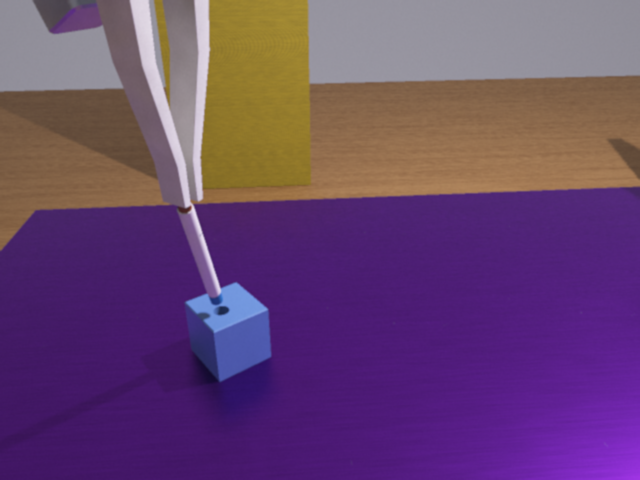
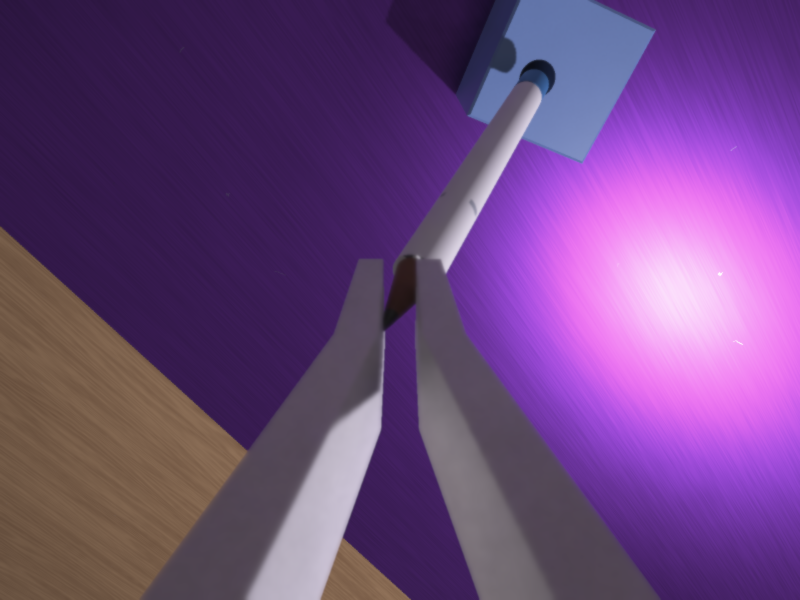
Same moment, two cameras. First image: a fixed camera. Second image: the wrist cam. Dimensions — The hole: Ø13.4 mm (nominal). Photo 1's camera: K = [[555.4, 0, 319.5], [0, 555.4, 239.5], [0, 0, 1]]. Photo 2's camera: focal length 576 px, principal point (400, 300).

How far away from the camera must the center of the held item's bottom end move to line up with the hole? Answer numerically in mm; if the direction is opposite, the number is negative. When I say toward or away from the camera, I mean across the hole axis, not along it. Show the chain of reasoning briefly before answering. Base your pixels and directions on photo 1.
Photo 1: leading end at (216, 300), hole at (221, 310)
Photo 2: leading end at (534, 83), hole at (537, 79)
Let g be the gap along the axis, d the offset away from photo 1's camera, and s the offset to the right in photo 1
s ≈ -2.5 mm
In photo 1 it looks 8.5 mm out along the axis: 0.82 g + 0.57 d = 8.5
In photo 2 it looks 1.7 mm across the axis (down is positive): -0.95 d + 0.3 s = 1.7
Solving: g = 12.2 mm, d = -2.6 mm
So: +2.6

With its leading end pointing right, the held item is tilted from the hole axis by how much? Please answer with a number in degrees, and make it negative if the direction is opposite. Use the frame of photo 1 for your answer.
+6

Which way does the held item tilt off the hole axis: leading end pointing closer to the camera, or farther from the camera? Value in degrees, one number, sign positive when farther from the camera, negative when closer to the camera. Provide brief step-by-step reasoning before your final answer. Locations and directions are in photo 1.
If it were straight, the held item would be seen about 56° from end-on
It's seen about 32° from end-on
Its rear end leans 56 - 32 = 24° closer to the camera, so its leading end points farther from the camera
So: +24

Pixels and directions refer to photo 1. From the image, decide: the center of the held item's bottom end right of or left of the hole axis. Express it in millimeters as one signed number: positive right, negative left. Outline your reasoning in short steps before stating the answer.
Leading end at (216, 300), hole at (221, 310)
Gap along the axis ≈ 12.2 mm
Pushed straight in, it lands at (218, 312)
Its miss has a component of 3.1 px left
Scale that way ≈ 1.25 px/mm
Offset = 3.1 / 1.25 = 2.5 mm
So: -2.5

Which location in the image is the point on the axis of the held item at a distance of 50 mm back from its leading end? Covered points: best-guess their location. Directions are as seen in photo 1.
(205, 266)

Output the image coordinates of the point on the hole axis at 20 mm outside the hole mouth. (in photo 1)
(218, 290)

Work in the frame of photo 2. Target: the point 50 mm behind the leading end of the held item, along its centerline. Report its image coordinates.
(497, 142)

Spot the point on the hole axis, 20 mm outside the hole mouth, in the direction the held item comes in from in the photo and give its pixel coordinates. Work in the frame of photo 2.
(549, 86)

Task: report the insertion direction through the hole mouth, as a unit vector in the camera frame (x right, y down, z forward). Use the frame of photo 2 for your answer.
[0.00, -0.47, 0.88]

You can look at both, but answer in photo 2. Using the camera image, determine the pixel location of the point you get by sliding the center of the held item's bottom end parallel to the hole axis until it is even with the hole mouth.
(527, 78)

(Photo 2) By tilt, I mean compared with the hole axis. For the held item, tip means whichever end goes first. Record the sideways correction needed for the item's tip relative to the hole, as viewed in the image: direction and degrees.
Left, 22°
